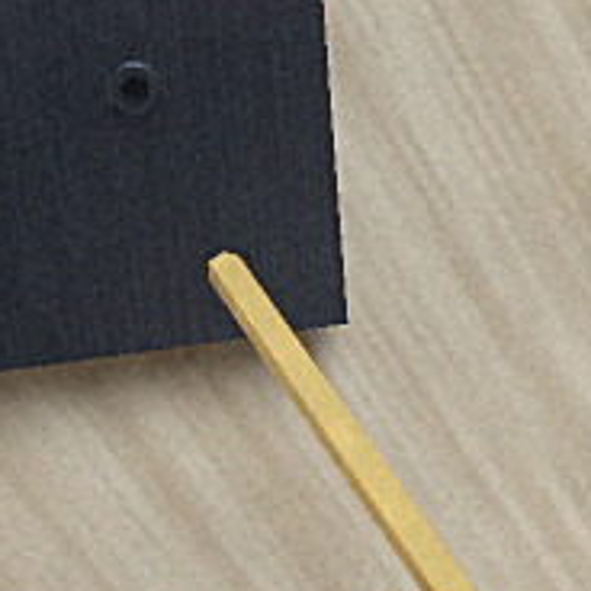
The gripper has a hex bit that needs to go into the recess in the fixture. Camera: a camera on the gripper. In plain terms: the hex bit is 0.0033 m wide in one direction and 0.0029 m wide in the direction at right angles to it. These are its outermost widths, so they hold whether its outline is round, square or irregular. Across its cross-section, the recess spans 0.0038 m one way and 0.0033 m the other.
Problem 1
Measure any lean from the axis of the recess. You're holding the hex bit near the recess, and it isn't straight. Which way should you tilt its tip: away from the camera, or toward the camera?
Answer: away
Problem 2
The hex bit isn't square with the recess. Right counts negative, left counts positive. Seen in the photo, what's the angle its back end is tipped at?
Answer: -11°
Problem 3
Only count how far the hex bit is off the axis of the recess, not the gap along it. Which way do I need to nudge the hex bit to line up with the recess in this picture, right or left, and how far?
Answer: Left, 3 mm
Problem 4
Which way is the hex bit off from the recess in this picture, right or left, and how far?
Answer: Right, 3 mm
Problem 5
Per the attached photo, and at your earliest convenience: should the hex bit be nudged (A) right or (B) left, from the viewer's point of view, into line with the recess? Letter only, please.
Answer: B
